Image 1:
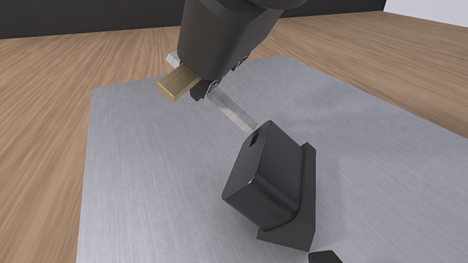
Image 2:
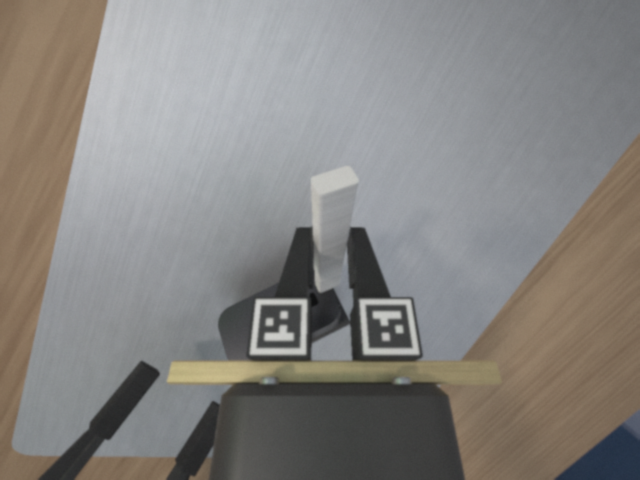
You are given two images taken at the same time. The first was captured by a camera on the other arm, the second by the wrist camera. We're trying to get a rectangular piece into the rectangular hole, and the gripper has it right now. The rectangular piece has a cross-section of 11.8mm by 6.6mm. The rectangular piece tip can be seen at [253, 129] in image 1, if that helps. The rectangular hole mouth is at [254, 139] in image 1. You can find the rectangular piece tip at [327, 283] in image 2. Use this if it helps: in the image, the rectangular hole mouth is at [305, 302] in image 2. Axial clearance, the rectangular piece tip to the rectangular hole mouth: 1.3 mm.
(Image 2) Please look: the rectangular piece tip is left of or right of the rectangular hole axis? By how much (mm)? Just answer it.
right, 11.4 mm
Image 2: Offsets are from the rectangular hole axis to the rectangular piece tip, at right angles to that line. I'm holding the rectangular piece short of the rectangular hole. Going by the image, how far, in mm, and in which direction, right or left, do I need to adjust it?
11.4 mm, left
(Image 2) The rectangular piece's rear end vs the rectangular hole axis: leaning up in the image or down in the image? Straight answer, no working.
up
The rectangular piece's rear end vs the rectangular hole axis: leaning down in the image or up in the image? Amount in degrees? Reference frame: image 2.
up, 7.8°
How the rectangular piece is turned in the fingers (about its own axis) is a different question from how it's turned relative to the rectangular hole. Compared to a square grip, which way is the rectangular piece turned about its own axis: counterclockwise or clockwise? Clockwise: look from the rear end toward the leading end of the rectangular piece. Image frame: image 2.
counterclockwise
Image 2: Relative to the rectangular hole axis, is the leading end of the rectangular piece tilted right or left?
left
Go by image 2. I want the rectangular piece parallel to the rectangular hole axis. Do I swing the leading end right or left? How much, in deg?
right, 6.4°
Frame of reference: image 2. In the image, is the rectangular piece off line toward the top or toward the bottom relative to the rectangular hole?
Toward the top
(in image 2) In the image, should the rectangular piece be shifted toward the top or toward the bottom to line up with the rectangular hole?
Toward the bottom
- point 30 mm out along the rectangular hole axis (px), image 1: [220, 110]
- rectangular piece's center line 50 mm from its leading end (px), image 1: [203, 83]
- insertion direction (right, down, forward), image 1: [0.75, 0.64, 0.19]
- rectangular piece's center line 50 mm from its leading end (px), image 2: [330, 236]
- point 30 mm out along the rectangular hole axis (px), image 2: [294, 292]
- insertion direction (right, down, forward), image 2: [0.11, 0.36, 0.93]
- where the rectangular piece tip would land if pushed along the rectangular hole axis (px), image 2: [327, 284]
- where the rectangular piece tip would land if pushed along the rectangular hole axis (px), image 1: [255, 130]
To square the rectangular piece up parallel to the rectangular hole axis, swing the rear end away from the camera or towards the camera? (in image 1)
towards
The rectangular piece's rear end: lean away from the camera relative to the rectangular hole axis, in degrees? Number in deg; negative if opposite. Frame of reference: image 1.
10.0
